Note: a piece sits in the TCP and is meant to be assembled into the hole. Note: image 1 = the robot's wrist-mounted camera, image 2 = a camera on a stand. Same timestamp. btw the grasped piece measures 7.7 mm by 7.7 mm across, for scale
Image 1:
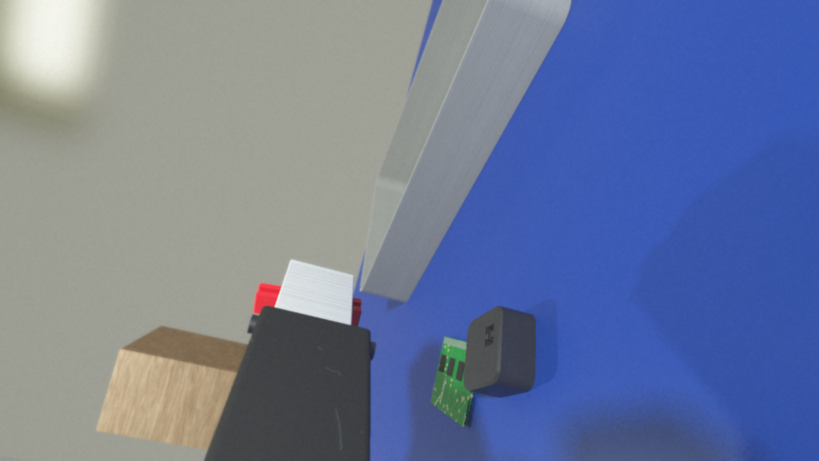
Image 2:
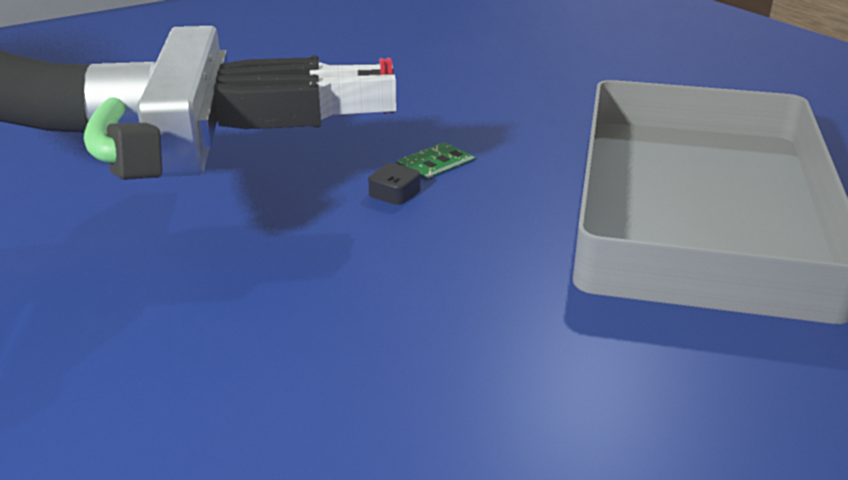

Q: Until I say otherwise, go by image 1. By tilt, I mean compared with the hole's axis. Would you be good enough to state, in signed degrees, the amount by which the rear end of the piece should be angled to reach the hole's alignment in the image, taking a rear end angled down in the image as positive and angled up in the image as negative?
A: -5°
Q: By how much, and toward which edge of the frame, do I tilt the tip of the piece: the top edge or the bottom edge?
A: 5° toward the bottom edge
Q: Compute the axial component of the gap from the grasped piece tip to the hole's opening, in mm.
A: 52 mm
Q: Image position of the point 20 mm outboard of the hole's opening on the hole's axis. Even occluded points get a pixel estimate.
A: (441, 323)
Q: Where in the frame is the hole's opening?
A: (488, 335)
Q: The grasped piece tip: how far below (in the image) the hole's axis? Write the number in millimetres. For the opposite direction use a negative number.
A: 3
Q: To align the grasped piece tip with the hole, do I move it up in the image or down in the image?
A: up
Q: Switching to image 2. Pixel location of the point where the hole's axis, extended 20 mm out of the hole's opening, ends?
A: (393, 154)
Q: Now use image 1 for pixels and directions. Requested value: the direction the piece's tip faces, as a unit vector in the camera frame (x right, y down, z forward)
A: [0.97, 0.18, 0.18]
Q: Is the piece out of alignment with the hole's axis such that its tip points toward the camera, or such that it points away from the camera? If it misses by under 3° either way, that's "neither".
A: neither
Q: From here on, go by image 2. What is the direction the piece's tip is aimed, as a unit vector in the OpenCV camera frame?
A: [0.03, 0.89, 0.46]
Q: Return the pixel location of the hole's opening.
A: (394, 179)
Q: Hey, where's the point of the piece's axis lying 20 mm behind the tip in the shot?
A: (386, 84)
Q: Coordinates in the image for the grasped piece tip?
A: (388, 112)
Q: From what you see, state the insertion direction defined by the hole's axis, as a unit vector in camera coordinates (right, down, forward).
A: [0.00, 0.85, 0.53]
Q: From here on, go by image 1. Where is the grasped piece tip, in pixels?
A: (359, 313)
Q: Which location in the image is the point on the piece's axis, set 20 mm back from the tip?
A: (305, 305)
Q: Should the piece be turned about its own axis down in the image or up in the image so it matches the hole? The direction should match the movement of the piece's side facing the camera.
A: down
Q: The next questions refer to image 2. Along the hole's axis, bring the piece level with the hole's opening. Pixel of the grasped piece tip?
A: (390, 177)
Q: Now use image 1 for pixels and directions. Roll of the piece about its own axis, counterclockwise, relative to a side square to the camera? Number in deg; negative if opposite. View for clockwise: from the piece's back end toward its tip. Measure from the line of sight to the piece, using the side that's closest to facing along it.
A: -35
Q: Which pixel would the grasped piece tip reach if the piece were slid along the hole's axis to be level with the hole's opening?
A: (487, 344)
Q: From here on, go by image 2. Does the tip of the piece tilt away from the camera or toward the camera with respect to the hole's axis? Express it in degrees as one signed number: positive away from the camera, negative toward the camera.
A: -5
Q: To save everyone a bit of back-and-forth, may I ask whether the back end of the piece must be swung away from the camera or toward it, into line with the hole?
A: Toward
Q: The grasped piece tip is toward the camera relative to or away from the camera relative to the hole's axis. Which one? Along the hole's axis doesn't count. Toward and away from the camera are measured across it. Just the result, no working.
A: away
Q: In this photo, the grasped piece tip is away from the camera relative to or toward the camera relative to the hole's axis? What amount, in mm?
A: away, 2 mm
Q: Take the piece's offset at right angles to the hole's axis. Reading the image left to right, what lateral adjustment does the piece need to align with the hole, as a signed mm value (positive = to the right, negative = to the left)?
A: +3 mm
